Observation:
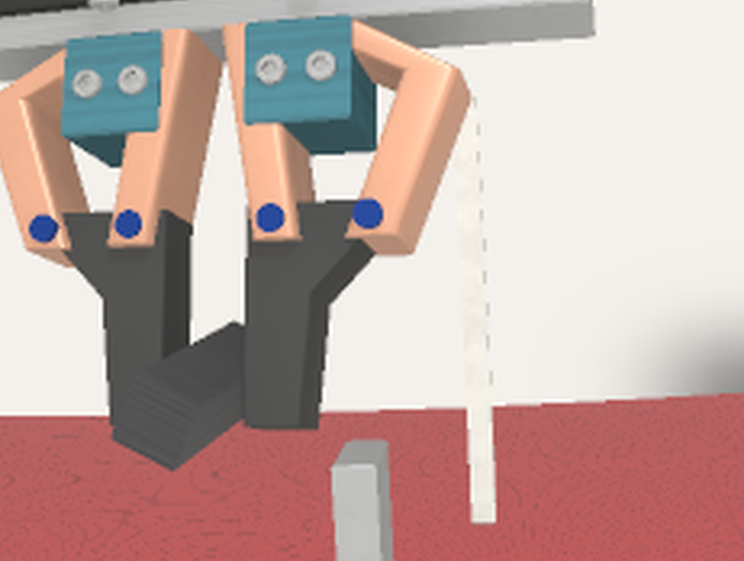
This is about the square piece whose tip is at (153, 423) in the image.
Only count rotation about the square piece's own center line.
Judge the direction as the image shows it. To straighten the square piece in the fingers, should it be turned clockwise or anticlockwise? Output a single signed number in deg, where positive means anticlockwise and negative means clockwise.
26
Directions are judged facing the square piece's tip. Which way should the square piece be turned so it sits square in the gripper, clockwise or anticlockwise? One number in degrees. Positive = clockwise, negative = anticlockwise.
-26
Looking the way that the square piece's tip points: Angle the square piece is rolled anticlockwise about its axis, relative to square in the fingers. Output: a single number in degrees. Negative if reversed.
26
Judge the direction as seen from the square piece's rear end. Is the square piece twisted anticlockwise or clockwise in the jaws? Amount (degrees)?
anticlockwise, 26 deg
